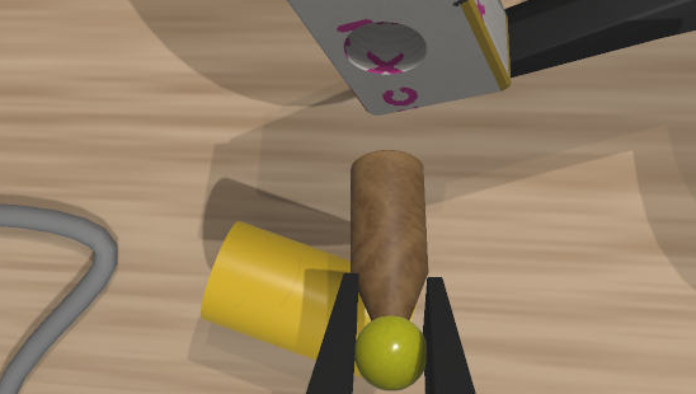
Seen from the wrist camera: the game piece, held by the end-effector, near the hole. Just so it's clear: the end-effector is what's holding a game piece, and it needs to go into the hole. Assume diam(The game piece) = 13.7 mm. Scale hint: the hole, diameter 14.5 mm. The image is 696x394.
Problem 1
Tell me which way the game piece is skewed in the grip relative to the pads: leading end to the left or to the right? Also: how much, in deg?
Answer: left, 3°
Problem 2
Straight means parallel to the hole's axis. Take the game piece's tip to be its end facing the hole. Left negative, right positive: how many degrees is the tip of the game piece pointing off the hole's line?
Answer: -3°
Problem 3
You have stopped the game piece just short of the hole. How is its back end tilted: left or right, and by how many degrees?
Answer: Right, 3°
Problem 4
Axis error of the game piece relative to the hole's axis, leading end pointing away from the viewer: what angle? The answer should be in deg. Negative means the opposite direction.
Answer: 0
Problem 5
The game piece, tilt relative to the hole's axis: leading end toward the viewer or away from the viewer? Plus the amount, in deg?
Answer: 0°
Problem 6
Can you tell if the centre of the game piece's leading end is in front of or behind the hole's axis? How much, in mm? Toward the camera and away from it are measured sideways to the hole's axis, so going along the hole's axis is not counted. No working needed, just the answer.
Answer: behind, 21 mm
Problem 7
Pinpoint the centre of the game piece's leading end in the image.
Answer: (387, 167)
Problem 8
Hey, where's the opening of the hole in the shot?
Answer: (385, 49)
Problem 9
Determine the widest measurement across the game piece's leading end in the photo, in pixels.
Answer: 67 px
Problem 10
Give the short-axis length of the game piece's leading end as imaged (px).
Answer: 34 px
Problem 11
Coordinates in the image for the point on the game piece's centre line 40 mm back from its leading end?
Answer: (391, 377)
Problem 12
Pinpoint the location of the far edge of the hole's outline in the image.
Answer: (384, 74)
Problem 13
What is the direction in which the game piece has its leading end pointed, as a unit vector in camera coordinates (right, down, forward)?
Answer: [0.01, -0.86, 0.52]
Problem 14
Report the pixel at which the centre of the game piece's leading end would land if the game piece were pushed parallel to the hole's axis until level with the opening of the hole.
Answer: (388, 118)
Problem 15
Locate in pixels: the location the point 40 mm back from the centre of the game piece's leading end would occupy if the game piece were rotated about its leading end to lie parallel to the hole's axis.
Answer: (379, 377)
